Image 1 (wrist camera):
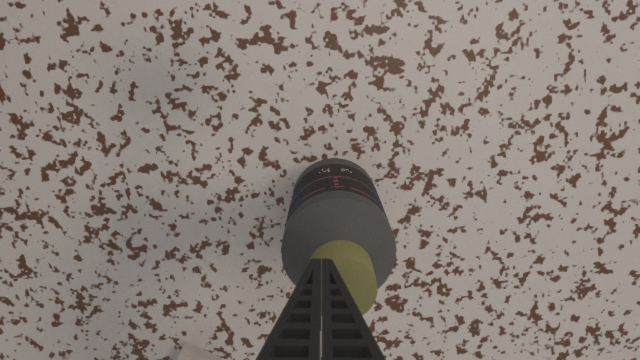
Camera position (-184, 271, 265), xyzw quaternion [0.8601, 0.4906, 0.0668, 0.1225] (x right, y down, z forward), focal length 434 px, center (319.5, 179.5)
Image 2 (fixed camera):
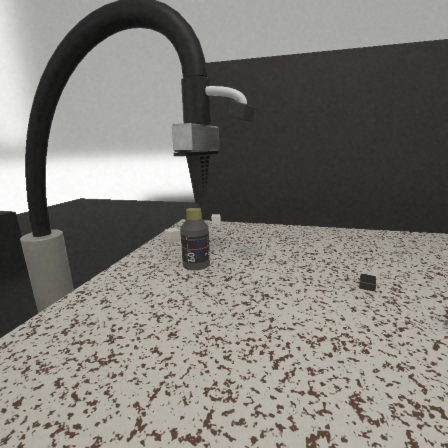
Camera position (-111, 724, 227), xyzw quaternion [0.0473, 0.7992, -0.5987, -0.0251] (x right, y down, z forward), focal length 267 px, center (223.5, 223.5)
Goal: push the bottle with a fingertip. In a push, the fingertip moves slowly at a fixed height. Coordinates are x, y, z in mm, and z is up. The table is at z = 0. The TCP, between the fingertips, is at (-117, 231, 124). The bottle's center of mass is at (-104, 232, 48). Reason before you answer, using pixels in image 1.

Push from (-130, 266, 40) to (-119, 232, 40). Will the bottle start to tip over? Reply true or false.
Center of mass: (336, 227)
Path: (367, 152) to (322, 199)
The push is 40 mm up, and the edge of the base is 27 mm past the center of mass.
Tipping takes table friction over about 0.7, and most tables have less.
Answer: false
